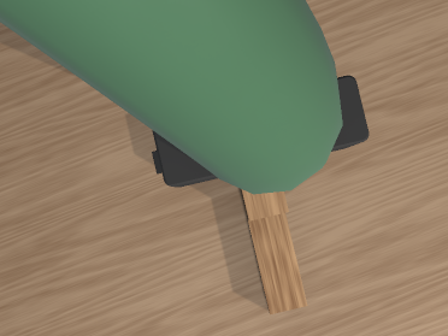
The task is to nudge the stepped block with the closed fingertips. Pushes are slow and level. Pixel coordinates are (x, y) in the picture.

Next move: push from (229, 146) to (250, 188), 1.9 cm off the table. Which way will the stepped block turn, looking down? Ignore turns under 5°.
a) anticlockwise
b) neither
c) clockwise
b
